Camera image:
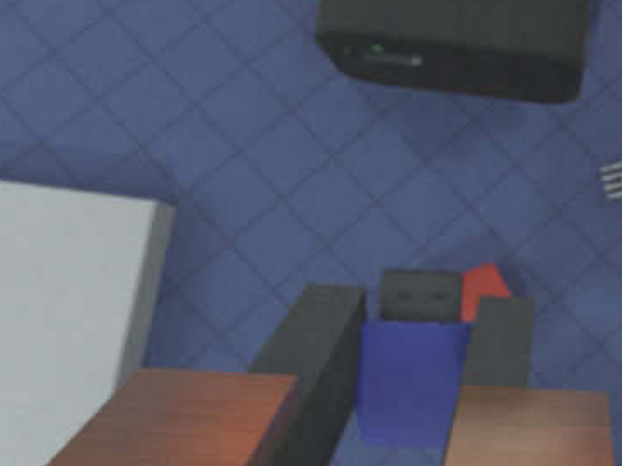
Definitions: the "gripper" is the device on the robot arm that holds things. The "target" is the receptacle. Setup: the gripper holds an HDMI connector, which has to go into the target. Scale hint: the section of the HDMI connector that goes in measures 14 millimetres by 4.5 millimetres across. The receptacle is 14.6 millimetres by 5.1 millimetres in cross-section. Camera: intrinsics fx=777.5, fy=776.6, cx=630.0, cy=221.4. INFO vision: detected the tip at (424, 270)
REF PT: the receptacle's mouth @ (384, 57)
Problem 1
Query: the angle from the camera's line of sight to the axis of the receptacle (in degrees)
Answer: 71°

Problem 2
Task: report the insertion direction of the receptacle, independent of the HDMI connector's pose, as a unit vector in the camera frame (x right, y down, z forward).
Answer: [0.08, -0.98, 0.16]

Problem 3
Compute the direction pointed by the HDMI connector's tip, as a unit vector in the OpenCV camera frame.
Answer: [0.06, -1.00, 0.03]

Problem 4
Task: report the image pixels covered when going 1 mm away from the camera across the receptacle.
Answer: 1.6

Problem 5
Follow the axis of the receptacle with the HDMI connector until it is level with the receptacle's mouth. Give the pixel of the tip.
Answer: (453, 46)

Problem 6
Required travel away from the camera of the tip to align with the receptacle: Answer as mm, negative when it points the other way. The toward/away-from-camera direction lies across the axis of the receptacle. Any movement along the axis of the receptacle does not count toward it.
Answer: 13.8

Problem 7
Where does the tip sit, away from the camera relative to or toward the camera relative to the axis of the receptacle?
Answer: toward

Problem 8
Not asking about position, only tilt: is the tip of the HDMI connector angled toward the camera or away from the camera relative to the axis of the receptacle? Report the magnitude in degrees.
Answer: toward, 7°

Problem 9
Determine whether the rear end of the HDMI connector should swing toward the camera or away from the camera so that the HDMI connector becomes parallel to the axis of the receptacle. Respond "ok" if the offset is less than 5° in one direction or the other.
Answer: toward

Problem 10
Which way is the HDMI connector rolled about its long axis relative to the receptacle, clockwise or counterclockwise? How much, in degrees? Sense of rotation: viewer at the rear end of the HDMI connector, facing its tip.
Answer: 0°

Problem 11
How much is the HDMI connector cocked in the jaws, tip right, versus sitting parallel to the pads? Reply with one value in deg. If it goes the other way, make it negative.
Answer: -1

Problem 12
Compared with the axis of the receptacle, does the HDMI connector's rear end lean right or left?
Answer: right

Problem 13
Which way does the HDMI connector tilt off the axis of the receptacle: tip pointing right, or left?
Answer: left
